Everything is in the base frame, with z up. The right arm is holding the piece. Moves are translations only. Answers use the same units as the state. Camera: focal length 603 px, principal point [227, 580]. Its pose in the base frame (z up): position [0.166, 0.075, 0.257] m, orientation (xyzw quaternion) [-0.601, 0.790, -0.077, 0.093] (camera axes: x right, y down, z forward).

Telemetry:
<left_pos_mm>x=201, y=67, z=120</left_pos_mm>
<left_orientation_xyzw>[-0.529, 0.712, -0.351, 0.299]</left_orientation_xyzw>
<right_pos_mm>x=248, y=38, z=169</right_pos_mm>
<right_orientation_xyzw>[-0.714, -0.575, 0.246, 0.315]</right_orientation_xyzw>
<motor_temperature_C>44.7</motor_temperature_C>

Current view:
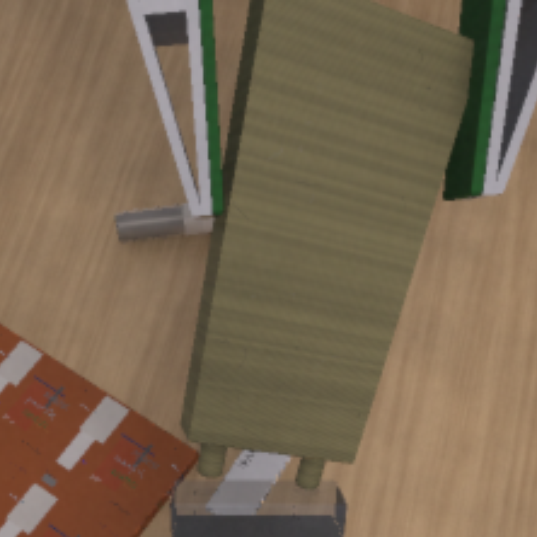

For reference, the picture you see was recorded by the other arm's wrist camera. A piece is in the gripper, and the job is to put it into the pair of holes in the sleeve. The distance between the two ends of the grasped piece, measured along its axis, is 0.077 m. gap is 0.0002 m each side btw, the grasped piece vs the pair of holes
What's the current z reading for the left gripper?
120 mm
